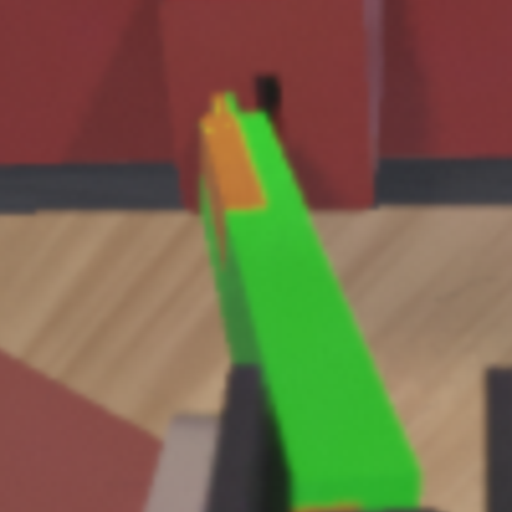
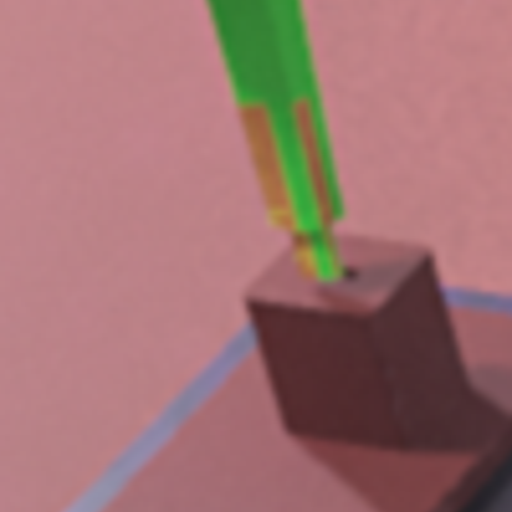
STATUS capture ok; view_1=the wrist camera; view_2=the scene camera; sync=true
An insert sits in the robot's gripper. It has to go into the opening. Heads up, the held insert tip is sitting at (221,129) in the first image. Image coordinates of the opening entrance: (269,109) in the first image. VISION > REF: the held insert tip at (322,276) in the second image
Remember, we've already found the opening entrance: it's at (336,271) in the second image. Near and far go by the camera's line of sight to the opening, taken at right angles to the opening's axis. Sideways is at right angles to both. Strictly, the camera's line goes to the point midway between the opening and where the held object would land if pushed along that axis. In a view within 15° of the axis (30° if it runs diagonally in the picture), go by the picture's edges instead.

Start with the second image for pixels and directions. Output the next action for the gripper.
Swing the insert's back end 3° left and 16° toward the camera, pivoting on its tip. Roll it 5° counterclockwise, as seen from its back end. Move the insert 1.6 mm right and 2.6 mm away from the camera. Then slide it straight in.
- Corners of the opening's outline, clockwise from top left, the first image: (252,73), (279,73), (285,143), (259,144)
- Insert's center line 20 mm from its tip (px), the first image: (264,276)
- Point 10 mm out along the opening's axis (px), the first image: (254,199)
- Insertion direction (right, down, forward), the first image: [0.00, -0.62, 0.79]
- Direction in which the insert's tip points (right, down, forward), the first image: [-0.23, -0.48, 0.85]
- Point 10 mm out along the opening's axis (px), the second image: (313,192)
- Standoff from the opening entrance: 1.5 mm
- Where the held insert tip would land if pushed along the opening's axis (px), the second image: (325,288)
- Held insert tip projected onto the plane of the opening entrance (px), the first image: (223,117)
